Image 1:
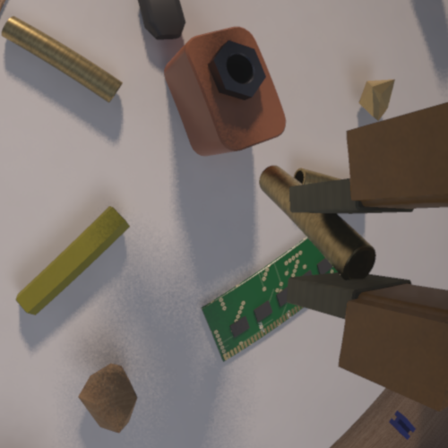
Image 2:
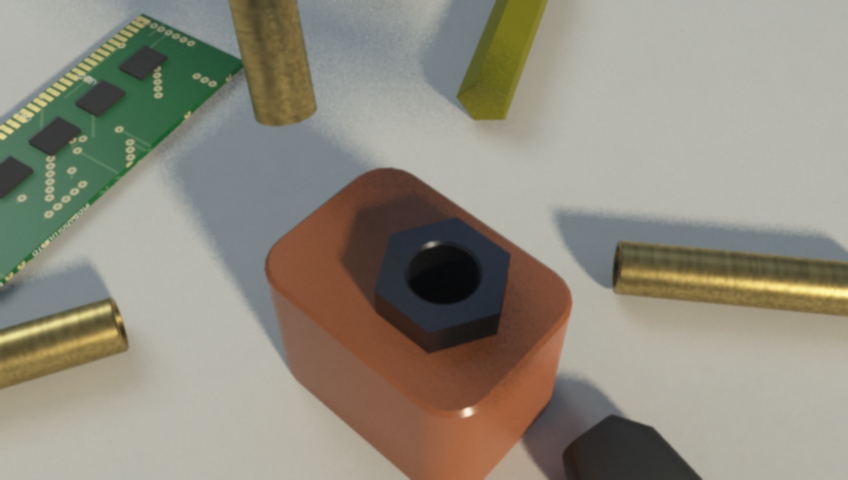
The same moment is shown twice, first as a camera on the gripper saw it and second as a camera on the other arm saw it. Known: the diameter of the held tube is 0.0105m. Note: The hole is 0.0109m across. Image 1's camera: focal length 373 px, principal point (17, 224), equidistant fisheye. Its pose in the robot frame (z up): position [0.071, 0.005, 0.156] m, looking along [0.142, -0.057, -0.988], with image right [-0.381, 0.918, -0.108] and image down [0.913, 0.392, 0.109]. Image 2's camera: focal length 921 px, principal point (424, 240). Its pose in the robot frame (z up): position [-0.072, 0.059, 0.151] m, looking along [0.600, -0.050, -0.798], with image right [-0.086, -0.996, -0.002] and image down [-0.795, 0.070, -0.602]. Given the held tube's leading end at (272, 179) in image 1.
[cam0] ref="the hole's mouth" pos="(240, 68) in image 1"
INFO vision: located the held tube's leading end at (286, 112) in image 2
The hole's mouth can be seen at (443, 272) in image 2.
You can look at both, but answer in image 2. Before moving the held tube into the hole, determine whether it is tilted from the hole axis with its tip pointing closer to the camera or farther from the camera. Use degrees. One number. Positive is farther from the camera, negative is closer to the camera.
-21

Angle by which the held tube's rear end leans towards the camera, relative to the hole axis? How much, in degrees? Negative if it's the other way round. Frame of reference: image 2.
-21

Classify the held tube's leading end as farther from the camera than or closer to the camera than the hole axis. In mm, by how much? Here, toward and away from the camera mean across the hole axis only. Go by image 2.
Farther, 32.9 mm

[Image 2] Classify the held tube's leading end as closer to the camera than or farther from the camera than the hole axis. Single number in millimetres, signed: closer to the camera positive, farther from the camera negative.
-32.9

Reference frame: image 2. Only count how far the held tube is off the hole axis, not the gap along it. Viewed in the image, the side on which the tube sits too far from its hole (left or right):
Left

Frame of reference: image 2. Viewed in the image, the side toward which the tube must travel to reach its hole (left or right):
Right

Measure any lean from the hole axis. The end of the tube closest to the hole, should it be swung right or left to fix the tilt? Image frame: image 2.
It should be swung left.
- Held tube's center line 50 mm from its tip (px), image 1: (352, 257)
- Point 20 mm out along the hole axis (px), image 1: (268, 51)
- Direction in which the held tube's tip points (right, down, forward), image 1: [0.16, -0.45, 0.88]
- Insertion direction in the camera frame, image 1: [0.11, -0.11, 0.99]
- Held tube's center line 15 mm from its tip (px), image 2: (268, 26)
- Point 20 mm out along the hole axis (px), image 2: (445, 186)
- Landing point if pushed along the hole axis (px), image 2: (288, 127)
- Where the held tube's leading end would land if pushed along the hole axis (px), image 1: (267, 179)

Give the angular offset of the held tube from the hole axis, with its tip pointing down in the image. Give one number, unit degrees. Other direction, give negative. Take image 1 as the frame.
-19

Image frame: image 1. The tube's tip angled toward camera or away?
away

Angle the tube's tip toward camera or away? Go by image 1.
toward
